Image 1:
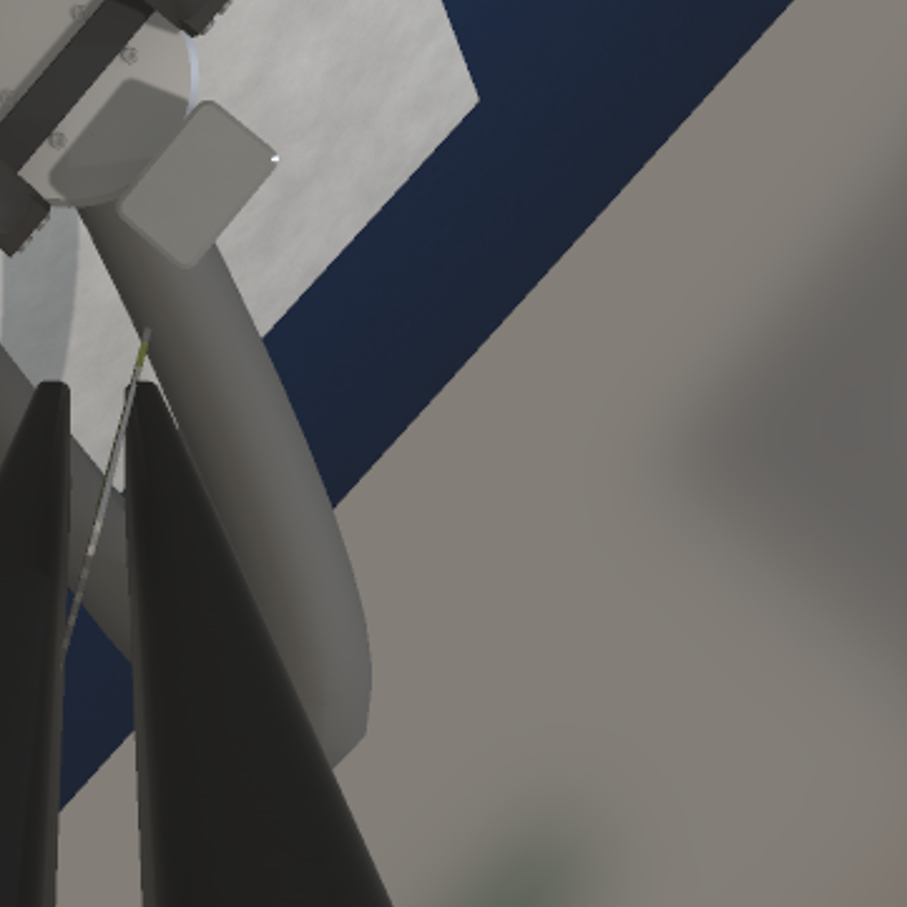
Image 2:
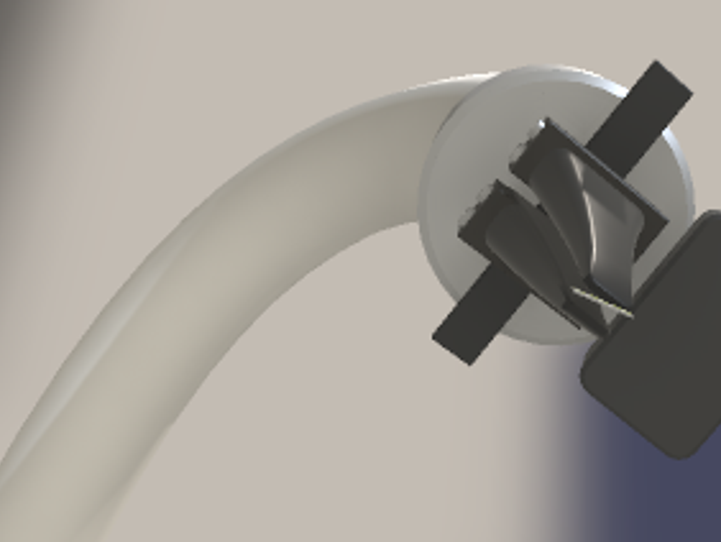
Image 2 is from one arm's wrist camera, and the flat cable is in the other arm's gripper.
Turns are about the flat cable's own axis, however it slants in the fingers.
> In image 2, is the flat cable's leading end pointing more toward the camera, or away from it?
Toward
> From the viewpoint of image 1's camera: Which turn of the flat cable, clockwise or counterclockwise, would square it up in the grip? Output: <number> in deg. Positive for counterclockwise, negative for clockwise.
15
